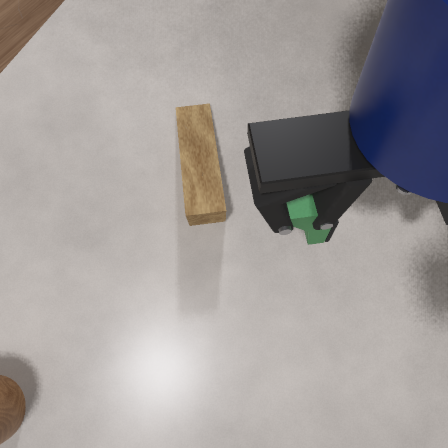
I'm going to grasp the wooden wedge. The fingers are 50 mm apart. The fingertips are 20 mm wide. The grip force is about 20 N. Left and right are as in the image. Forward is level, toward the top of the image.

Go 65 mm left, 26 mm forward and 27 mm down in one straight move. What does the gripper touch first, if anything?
Nothing
